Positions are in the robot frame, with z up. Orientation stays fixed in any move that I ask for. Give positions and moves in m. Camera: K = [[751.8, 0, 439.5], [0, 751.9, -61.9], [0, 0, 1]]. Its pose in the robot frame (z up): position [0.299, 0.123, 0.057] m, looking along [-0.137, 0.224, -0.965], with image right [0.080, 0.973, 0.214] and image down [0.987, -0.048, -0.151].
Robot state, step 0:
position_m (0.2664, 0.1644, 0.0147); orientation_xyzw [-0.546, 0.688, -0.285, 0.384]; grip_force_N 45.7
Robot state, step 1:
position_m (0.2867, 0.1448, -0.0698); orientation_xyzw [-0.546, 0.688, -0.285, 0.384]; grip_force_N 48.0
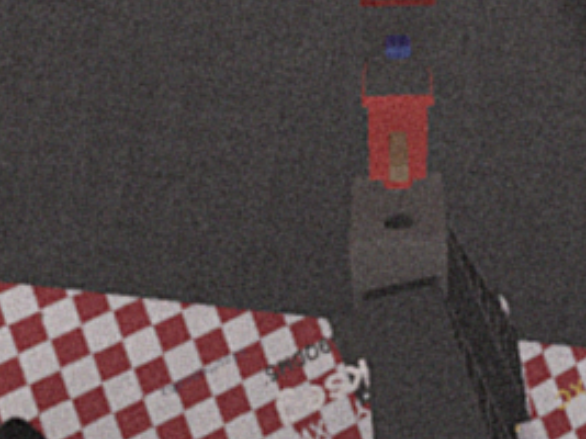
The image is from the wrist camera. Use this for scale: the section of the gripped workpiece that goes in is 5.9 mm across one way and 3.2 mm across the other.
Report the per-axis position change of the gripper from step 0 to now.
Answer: (0.0203, -0.0196, -0.0845)
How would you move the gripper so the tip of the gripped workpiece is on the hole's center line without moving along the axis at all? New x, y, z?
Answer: (0.2876, 0.1445, -0.0684)
